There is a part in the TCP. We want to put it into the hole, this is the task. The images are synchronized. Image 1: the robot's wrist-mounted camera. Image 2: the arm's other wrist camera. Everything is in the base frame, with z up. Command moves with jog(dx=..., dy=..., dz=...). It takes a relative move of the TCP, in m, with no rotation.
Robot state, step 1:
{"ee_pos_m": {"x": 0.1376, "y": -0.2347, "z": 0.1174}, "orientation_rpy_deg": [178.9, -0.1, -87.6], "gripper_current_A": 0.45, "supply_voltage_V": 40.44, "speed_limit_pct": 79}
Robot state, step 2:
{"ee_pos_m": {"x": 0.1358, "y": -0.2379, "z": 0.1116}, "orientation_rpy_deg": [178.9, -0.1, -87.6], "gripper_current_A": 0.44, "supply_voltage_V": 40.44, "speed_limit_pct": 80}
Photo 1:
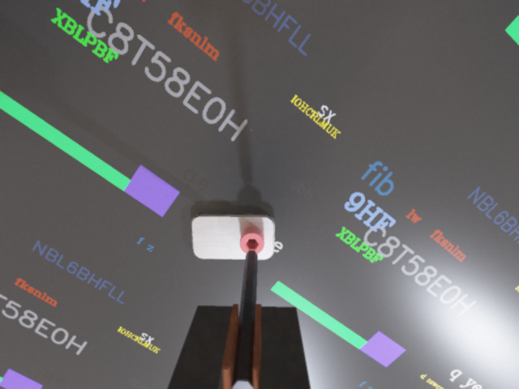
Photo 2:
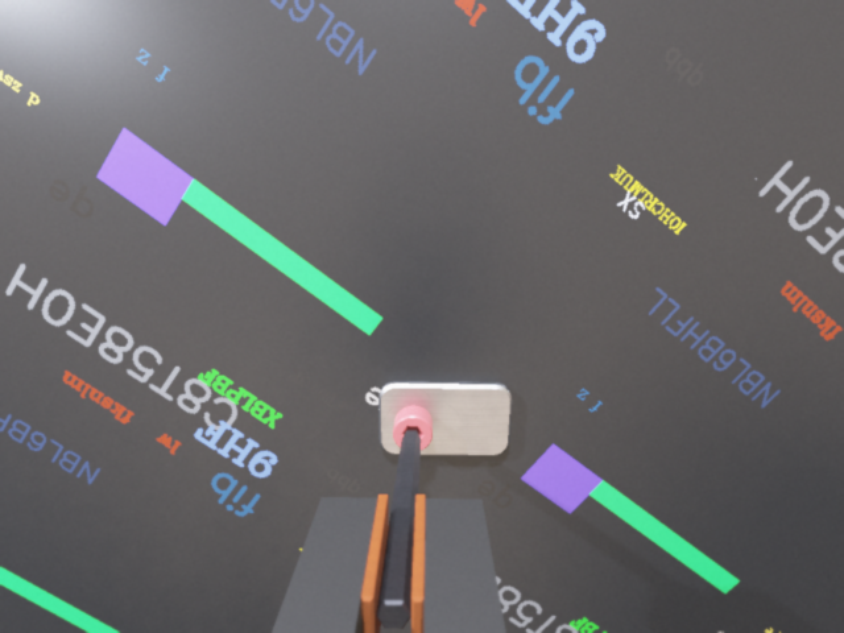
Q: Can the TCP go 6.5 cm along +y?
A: jog(dx=0.0000, dy=0.0650, dz=0.0000)

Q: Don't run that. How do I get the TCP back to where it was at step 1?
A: jog(dx=0.0018, dy=0.0032, dz=0.0058)

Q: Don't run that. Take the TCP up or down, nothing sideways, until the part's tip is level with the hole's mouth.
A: jog(dx=0.0000, dy=0.0000, dz=-0.0069)
